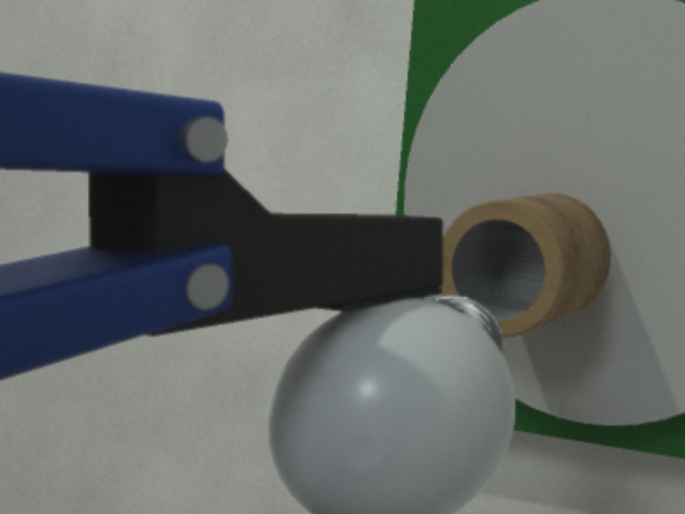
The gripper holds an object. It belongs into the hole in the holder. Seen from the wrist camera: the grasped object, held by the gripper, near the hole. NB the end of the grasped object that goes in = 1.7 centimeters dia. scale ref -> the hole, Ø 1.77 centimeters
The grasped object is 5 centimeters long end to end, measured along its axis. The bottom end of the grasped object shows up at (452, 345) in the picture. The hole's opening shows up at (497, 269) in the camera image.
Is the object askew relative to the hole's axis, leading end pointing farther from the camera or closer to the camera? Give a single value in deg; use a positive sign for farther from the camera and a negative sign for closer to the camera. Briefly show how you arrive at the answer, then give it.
Leading end at (452, 345)
50 mm back along its center line: (364, 451)
If it were straight, that would be at (231, 429)
The difference has a component of 105.4 px closer to the camera
At about 7.64 px/mm, that's 105.4 / 7.64 = 13.8 mm
Its back end leans asin(13.8 / 50) = 16° that way, so its leading end points farther from the camera
=> 16
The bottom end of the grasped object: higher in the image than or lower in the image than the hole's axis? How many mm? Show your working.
Leading end at (452, 345), hole at (497, 269)
Gap along the axis ≈ 16.8 mm
Pushed straight in, it lands at (501, 326)
Its miss has a component of 55.6 px down in the image
Scale that way ≈ 5.72 px/mm
Offset = 55.6 / 5.72 = 9.7 mm
=> 9.7 mm lower
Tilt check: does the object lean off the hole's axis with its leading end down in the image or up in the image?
up
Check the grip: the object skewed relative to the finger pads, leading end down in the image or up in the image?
up
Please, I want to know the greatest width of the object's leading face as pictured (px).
99
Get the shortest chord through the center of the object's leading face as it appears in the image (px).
94
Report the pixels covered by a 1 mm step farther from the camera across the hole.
5.3
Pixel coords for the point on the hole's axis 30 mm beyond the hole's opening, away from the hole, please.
(402, 295)
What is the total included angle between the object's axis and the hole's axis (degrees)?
18
